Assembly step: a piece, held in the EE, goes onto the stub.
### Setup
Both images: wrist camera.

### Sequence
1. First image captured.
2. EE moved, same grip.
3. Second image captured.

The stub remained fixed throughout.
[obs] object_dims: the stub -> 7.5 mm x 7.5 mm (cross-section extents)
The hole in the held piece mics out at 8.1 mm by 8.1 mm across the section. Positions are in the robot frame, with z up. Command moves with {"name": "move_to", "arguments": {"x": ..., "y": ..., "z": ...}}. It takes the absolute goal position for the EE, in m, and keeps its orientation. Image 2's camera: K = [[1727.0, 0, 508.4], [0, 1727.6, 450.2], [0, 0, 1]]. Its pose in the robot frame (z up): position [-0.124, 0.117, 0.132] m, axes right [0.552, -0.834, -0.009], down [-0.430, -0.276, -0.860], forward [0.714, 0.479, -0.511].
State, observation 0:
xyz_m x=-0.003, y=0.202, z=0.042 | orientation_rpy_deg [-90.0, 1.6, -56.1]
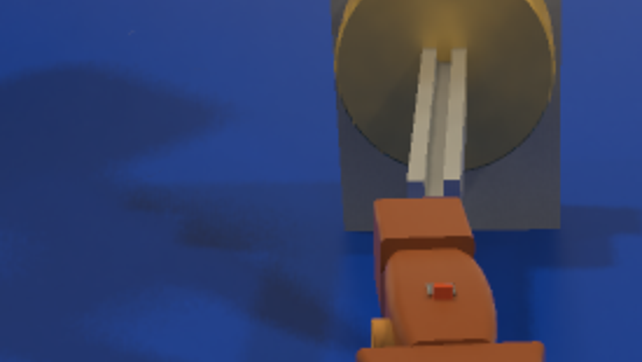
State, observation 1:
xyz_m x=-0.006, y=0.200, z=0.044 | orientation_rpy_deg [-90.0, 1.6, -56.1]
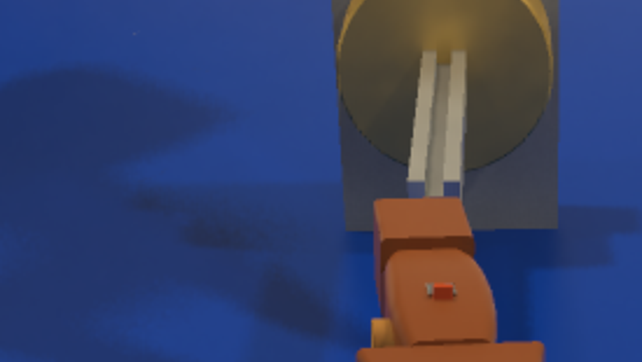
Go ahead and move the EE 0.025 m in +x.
{"name": "move_to", "arguments": {"x": 0.019, "y": 0.200, "z": 0.044}}
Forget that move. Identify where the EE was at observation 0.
x=-0.003, y=0.202, z=0.042
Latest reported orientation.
[-90.0, 1.6, -56.1]
